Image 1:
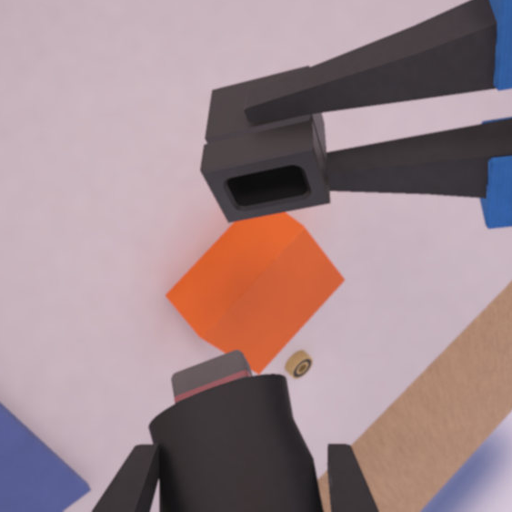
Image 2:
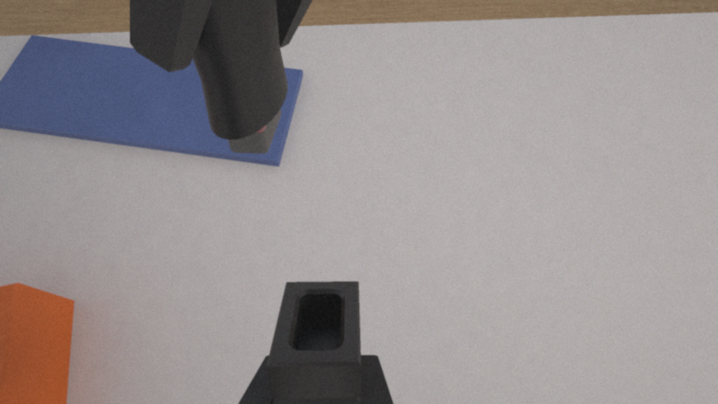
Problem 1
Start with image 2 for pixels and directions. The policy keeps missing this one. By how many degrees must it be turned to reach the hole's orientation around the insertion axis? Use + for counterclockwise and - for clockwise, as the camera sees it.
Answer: 4°
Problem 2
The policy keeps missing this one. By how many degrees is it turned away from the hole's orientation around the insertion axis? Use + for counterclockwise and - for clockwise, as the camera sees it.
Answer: -4°
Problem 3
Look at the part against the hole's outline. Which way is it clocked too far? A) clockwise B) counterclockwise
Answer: A
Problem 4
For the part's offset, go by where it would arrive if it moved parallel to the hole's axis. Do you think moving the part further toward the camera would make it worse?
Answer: No
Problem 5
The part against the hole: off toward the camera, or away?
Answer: away
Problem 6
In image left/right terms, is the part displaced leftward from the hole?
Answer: Yes
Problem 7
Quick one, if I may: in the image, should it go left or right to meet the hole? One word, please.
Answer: right
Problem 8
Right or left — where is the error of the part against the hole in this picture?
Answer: Left
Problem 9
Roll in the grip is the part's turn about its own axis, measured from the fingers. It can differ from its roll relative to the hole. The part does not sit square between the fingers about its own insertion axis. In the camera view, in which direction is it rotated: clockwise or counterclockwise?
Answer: Counterclockwise
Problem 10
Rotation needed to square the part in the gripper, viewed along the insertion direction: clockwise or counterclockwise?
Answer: Clockwise
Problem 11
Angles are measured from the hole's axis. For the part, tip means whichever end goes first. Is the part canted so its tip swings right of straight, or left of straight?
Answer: Right
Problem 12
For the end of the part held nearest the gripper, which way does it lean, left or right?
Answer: left
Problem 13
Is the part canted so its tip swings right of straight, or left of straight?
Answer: Right
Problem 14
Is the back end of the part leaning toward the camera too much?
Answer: Yes
